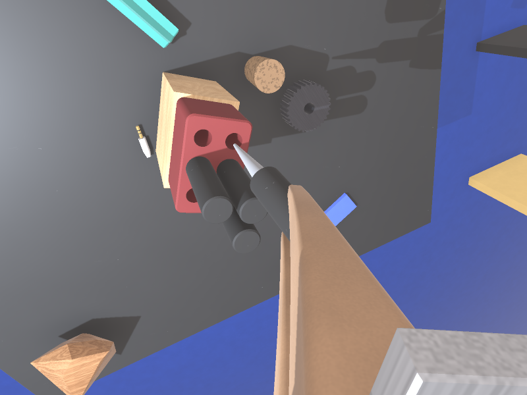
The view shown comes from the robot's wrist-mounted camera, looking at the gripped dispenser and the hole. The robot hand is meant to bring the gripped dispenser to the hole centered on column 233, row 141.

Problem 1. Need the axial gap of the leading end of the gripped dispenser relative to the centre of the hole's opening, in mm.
22.9 mm
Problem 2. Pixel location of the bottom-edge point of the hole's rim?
(234, 149)
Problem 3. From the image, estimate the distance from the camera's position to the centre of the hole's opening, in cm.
26.1 cm
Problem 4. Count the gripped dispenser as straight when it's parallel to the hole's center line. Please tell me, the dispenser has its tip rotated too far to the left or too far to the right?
Too far to the left.
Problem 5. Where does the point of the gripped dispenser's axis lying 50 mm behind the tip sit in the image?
(265, 181)
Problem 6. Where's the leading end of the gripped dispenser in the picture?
(234, 144)
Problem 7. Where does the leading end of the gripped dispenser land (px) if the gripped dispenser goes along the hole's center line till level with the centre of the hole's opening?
(226, 134)
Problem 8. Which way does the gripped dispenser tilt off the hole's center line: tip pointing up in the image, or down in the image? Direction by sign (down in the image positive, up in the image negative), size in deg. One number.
-6
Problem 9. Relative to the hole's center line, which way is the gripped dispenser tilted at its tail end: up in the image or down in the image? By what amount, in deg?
down, 6 deg
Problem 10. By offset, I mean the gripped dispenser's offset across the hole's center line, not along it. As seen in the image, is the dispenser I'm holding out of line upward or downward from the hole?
upward
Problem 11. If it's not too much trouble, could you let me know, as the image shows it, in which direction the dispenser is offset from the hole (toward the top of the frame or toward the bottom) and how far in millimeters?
Toward the top of the frame, 6.4 mm
